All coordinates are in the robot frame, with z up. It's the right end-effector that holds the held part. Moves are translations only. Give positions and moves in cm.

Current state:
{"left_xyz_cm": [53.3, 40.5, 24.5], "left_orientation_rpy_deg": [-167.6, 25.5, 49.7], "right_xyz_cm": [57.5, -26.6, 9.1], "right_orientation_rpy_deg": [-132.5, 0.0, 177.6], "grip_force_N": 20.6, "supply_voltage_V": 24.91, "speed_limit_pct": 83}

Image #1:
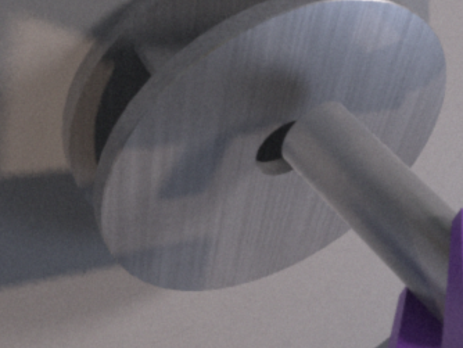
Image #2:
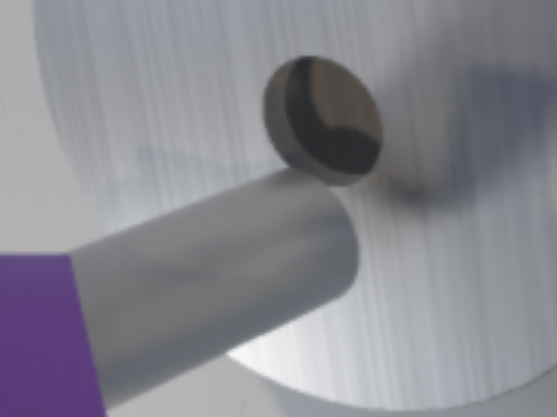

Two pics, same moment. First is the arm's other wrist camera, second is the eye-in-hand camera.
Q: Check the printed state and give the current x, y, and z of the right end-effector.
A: [57.5, -26.6, 9.1]
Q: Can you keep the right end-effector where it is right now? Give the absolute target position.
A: [57.5, -26.6, 9.1]
